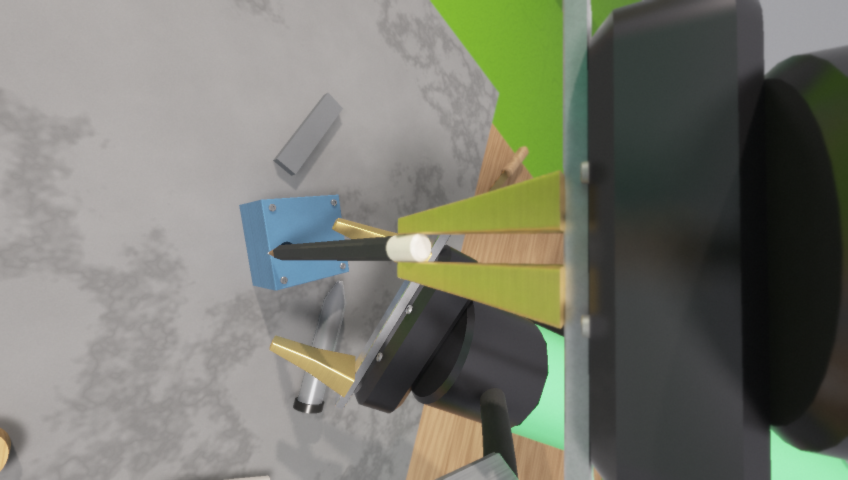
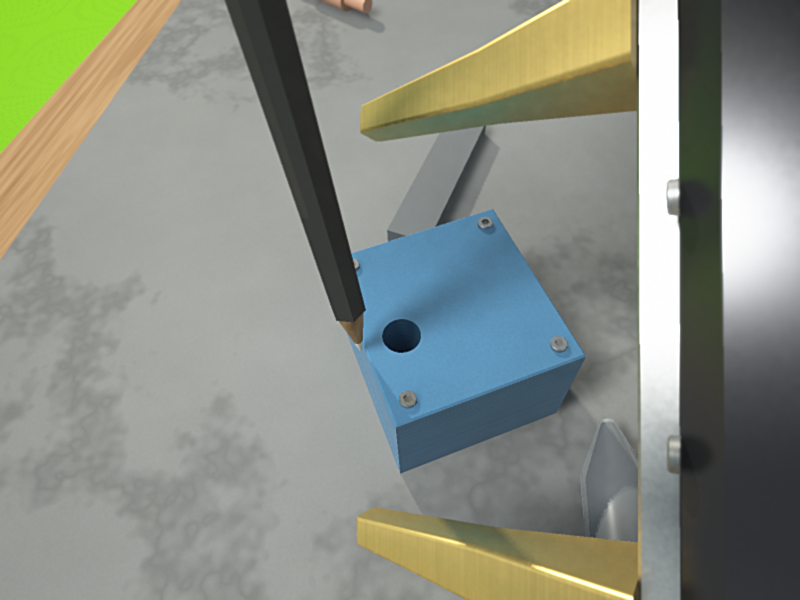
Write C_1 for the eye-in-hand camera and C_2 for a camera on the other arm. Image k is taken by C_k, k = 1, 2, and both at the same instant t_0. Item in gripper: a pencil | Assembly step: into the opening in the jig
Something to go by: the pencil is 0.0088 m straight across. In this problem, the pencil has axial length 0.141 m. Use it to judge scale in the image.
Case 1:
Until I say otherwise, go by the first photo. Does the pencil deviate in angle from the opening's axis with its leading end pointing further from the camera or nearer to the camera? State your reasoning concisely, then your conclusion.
Leading end at [268, 253]
50 mm back along its center line: [301, 252]
If it were straight, that would be at [307, 254]
The difference has a component of 5.5 px nearer to the camera
At about 1.86 px/mm, that's 5.5 / 1.86 = 3.0 mm
Its tail end leans asin(3.0 / 50) = 3° that way, so its leading end points further from the camera
=> Further
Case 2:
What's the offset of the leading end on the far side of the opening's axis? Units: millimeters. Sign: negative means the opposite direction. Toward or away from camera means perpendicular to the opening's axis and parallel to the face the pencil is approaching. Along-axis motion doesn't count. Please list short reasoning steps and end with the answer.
The first photo: leading end at [268, 253], opening at [287, 250]
The second photo: leading end at [360, 349], opening at [401, 335]
Let g be the gap along the axis, d the offset away from the first photo's camera, and s the offset downward in the first photo
s ≈ 2.4 mm
In the first photo it looks -10.6 mm out along the axis: 0.41 g + 0.91 d - 0.01 s = -10.6
In the second photo it looks -3.1 mm out along the axis: 0.5 g + 0.09 d - 0.86 s = -3.1
Solving: g = 0.0 mm, d = -11.6 mm
=> -11.6
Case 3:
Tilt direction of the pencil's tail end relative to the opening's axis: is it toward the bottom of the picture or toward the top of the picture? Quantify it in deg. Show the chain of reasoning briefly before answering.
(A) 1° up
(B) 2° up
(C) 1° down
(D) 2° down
Leading end at [268, 253]
50 mm back along its center line: [301, 252]
If it were straight, that would be at [307, 254]
The difference has a component of 2.7 px toward the top of the picture
At about 1.96 px/mm, that's 2.7 / 1.96 = 1.4 mm
Its tail end leans asin(1.4 / 50) = 2° that way, so its leading end points toward the bottom of the picture
=> B
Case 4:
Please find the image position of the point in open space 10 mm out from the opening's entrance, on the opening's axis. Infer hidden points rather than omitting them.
[294, 250]
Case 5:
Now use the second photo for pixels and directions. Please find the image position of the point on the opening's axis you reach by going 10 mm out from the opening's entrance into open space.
[400, 316]
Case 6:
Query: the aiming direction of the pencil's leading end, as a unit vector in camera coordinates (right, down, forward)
[0.09, 0.55, 0.83]
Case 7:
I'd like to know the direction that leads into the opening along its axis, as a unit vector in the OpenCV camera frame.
[0.02, 0.54, 0.84]
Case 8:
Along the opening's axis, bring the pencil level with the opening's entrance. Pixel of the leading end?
[360, 349]
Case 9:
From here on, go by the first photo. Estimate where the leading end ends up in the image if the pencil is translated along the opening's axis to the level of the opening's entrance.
[268, 253]
